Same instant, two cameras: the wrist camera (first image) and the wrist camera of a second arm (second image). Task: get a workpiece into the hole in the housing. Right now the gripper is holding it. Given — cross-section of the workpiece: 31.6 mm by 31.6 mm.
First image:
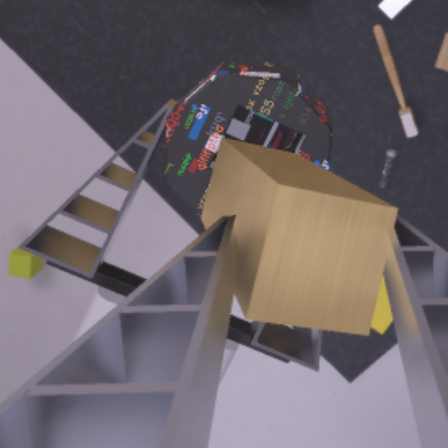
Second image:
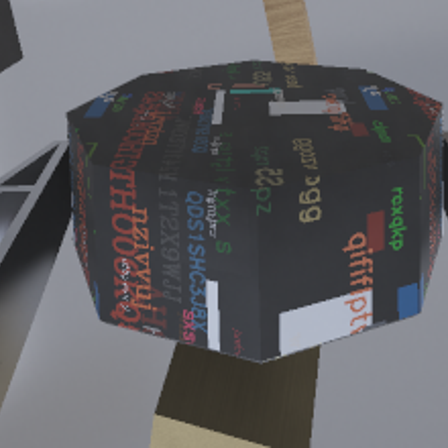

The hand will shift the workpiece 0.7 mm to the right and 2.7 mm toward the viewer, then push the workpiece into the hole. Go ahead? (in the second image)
Not yet. That move goes the wrong way. Tilt the workpiece's back end 9° to the right and 19° toward the viewer, pivoting on its tip. Turn it 10° clockwise, as seen from its back end. Move the workpiece 0.7 mm to the right and 2.7 mm away from the viewer. Then slide it straight in.
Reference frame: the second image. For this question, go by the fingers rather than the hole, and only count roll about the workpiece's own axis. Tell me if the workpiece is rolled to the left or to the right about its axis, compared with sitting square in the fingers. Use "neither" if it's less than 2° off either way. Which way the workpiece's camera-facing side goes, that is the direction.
right
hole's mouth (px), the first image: (257, 152)
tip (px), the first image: (250, 185)
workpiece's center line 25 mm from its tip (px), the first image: (264, 199)
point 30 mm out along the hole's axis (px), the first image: (251, 180)
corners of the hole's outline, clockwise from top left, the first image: (239, 105), (305, 136), (274, 197), (209, 167)
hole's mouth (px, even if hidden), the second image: (245, 233)
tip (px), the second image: (245, 363)
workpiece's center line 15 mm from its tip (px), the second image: (236, 408)
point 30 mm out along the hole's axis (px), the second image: (248, 363)
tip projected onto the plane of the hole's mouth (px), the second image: (241, 239)
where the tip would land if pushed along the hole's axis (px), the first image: (256, 157)
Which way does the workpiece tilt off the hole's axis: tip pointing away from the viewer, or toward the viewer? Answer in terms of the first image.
away
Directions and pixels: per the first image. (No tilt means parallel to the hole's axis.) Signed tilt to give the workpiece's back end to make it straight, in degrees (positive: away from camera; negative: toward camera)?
+16°
